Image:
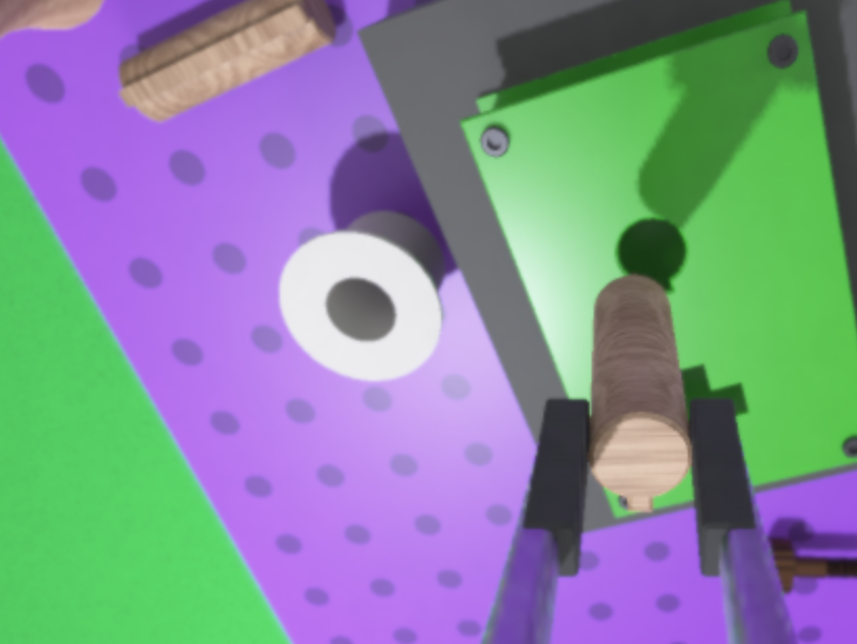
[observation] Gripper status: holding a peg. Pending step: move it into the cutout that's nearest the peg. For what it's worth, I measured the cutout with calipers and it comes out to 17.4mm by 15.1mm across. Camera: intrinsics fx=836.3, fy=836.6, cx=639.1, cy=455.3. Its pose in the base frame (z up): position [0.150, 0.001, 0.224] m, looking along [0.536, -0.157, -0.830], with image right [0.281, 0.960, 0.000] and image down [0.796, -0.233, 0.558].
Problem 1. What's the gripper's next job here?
Roll the peg 16° counterclockwise, as seen from its rear end. Shift the peg 4.1 mm right. Then guide it straight in.
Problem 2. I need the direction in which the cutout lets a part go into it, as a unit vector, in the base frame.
[0.00, 0.00, -1.00]
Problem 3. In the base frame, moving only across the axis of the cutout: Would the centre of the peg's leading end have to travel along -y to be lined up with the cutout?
No
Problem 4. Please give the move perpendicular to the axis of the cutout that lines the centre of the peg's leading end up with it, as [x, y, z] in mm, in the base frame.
[0.6, 4.1, 0.0]
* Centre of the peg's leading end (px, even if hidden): (632, 310)
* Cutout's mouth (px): (651, 252)
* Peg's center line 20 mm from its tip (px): (635, 359)
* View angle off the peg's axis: 24°
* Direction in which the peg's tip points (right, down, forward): [-0.03, -0.56, 0.83]
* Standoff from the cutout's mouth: 29.1 mm
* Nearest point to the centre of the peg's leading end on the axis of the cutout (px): (653, 307)
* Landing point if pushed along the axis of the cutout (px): (633, 255)
